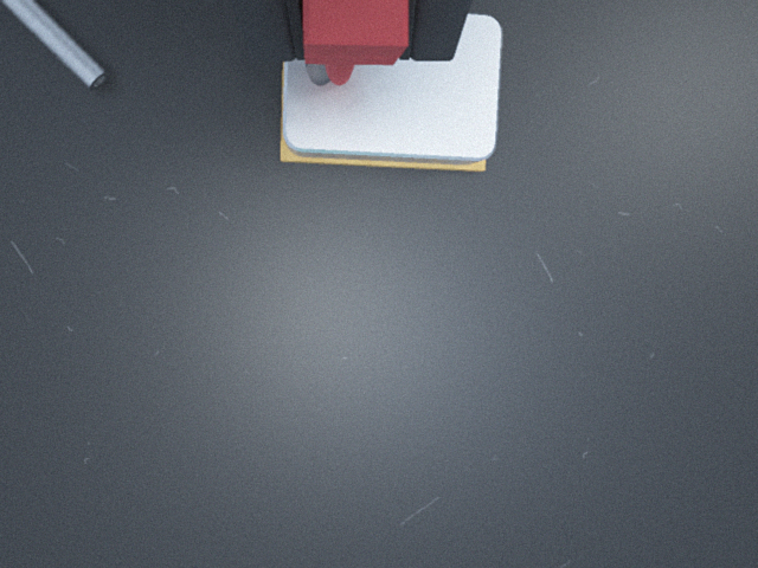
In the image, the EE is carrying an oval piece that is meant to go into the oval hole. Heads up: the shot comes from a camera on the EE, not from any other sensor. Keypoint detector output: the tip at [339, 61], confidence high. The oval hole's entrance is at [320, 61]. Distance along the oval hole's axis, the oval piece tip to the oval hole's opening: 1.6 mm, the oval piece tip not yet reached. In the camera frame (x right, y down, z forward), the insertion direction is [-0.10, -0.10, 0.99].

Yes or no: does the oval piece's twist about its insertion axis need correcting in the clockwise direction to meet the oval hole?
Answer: Yes

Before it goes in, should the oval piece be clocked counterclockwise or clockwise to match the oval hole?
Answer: clockwise
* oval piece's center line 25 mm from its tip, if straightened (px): [343, 37]

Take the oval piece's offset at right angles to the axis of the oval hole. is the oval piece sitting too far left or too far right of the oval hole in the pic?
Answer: too far right

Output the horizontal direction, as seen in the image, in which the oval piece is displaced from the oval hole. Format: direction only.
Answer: right

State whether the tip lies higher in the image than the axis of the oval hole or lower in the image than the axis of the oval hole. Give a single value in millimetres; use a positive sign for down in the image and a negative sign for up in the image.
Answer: 0.3
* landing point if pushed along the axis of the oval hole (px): [338, 63]
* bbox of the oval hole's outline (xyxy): [305, 37, 335, 85]

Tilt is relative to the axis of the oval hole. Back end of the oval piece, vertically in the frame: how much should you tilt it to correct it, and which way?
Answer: 4°, up
